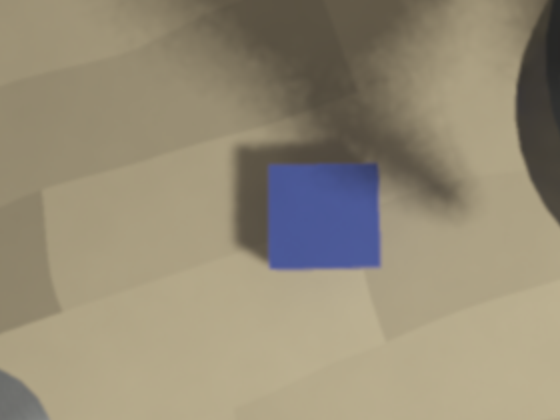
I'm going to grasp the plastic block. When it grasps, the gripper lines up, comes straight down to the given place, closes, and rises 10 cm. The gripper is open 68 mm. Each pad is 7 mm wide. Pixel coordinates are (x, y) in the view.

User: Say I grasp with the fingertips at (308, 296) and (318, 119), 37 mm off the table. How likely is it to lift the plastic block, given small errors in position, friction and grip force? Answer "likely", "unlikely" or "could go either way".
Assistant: could go either way
